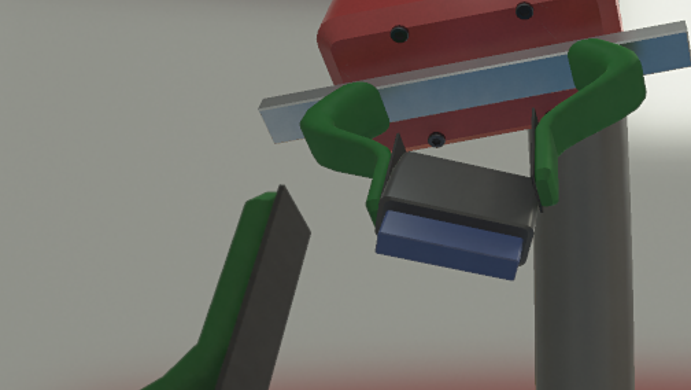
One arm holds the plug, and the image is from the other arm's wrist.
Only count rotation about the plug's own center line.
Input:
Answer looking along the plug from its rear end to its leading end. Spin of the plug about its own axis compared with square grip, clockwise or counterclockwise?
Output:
counterclockwise
